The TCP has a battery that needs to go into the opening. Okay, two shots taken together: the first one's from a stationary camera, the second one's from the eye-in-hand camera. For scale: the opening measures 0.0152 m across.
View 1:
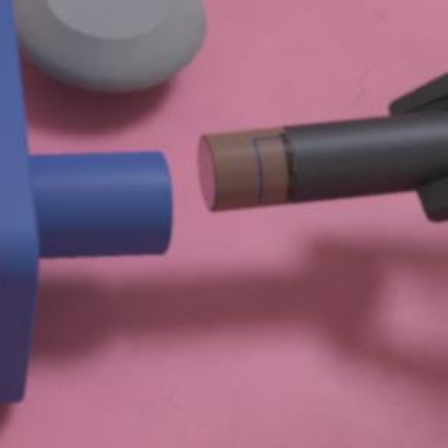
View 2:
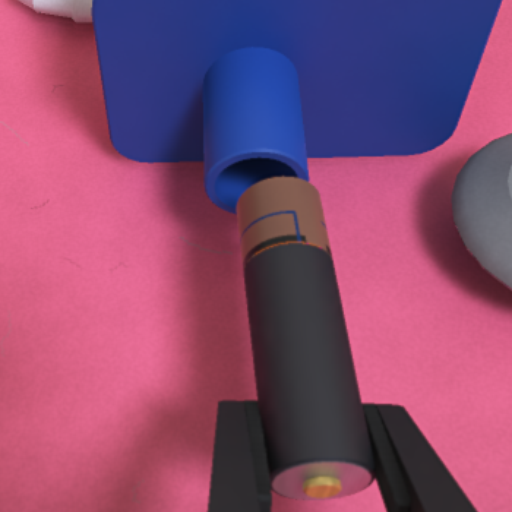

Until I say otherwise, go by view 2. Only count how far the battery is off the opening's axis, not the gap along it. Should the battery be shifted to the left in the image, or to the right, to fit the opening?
It should be shifted to the left.
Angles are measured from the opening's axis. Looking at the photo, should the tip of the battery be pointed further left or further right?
It should be pointed further right.
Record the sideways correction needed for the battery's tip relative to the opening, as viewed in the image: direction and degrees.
Right, 3°
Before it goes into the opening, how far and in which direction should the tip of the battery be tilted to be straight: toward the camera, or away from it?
3° toward the camera
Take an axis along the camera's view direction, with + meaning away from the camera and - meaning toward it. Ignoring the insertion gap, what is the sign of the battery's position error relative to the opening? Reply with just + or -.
-
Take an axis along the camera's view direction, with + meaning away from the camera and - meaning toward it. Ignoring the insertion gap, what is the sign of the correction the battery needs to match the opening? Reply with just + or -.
+
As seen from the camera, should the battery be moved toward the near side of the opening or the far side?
far
